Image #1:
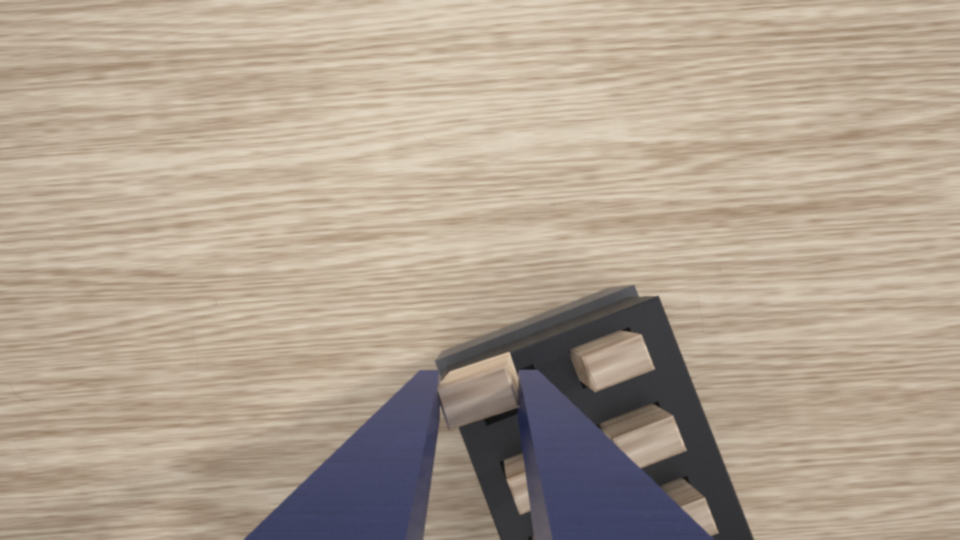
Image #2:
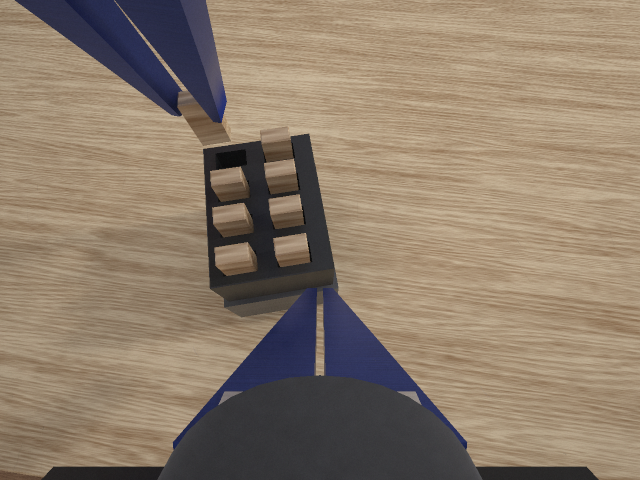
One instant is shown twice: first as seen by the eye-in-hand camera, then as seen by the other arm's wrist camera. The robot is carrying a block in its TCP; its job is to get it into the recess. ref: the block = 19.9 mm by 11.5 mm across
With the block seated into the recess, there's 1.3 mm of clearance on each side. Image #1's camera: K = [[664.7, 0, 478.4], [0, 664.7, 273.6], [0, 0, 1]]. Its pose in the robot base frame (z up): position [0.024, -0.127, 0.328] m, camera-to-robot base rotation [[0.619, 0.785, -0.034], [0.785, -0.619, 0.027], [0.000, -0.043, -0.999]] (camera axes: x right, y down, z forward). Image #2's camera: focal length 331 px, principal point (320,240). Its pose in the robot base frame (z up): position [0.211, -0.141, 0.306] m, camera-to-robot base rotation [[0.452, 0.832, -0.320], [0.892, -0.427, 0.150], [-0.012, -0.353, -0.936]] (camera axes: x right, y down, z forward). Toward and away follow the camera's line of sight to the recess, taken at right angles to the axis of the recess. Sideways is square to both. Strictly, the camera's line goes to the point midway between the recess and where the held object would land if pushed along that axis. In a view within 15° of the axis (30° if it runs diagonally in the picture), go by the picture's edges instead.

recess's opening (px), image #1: (509,394)
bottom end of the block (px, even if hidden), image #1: (485,378)
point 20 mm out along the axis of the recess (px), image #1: (512,403)
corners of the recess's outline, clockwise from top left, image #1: (471,387), (533,363), (547,402), (486,426)
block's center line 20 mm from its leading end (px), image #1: (481,387)
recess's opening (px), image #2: (231,159)
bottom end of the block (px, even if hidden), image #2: (217,137)
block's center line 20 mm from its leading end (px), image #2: (206,117)
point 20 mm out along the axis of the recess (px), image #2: (223,142)
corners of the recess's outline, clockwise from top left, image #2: (215,153), (245,149), (247,165), (216,169)
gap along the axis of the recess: 13.7 mm
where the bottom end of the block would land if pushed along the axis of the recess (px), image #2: (223,149)
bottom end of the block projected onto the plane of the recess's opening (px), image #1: (485,374)
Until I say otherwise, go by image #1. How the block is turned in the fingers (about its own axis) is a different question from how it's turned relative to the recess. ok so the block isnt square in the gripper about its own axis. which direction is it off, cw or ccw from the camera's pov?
ccw
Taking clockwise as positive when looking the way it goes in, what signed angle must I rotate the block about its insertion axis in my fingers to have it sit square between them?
19°
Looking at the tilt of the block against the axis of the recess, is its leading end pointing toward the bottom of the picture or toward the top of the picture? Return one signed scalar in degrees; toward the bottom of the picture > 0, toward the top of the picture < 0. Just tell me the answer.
-1
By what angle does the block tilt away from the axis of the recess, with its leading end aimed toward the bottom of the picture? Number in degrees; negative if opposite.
-1
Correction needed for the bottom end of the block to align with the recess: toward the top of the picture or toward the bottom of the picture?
down
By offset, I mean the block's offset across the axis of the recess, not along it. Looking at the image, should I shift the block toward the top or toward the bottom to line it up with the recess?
Shift it toward the bottom of the image.
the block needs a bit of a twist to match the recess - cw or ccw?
ccw
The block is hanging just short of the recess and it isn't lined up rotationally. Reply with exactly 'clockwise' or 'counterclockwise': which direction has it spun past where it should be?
clockwise
